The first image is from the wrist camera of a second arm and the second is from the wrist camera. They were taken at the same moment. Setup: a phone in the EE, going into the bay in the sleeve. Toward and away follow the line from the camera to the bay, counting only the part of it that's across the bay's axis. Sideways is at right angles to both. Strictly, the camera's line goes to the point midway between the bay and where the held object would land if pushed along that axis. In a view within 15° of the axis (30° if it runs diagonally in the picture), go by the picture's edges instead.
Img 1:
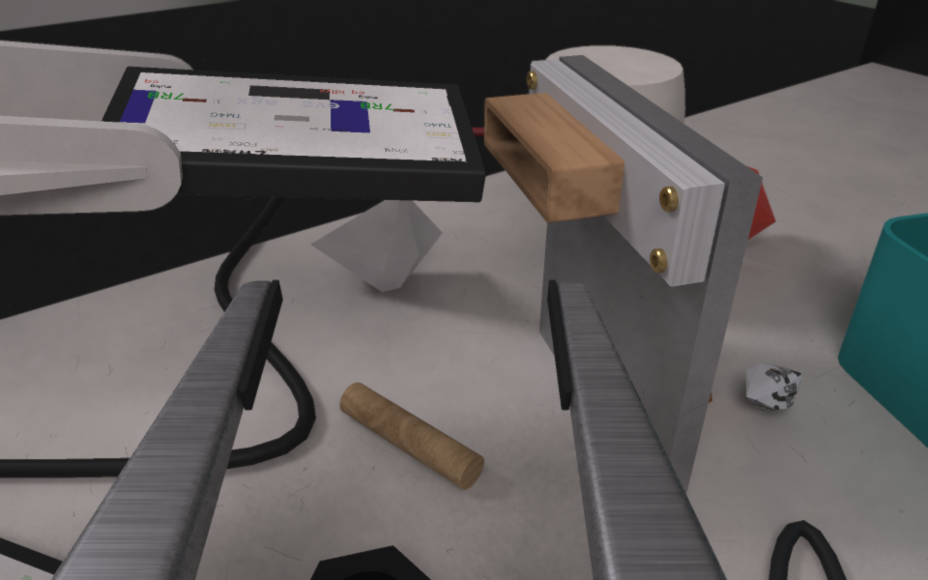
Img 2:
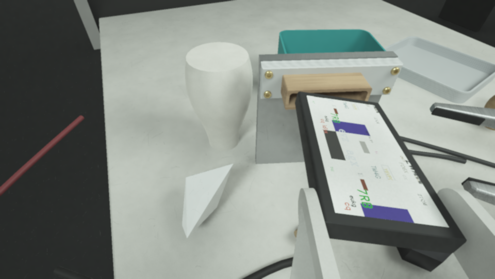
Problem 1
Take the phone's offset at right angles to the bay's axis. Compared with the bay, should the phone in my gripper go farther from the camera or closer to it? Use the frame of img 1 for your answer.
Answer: It should go farther from the camera.
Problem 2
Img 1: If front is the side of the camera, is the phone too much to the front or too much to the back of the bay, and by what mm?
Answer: Too much to the front, 3 mm.
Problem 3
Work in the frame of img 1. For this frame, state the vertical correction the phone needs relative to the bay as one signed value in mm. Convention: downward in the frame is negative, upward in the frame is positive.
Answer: -7 mm
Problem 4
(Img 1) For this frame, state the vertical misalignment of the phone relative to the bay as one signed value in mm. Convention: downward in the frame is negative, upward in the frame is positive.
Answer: +7 mm
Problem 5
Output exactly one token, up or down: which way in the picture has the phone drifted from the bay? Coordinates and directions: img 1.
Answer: up
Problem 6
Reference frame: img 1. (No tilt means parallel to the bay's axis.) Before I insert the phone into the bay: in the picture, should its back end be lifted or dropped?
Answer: Dropped
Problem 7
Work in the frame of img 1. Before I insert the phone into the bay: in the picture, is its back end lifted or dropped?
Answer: Lifted
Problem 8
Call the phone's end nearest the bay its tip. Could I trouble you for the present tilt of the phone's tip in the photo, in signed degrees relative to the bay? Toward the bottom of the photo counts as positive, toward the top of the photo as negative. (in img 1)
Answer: +8°
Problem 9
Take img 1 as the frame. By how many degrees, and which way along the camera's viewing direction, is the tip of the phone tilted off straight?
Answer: 4° toward the camera
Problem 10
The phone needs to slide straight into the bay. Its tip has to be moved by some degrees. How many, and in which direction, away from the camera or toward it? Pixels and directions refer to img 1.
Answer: 4 degrees, away from the camera.
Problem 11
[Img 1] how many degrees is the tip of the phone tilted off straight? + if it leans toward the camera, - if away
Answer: +4°
